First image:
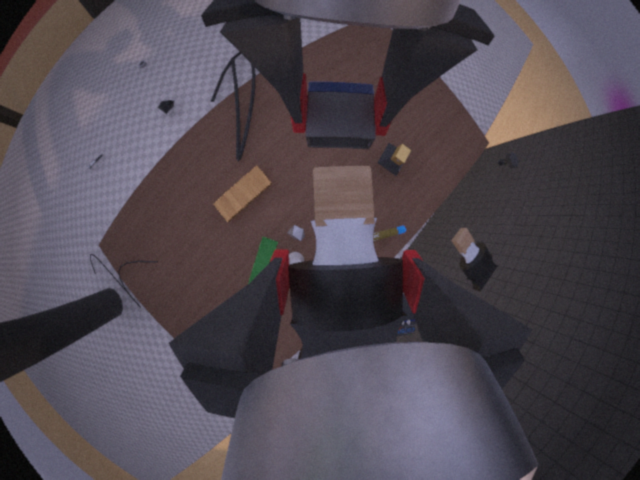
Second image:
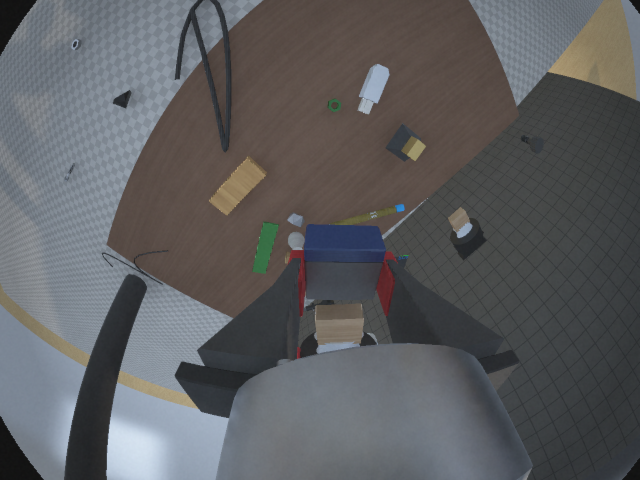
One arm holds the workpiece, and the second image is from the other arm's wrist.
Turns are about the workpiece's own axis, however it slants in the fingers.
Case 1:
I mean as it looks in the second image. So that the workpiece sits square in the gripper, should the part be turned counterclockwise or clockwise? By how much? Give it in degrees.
0°
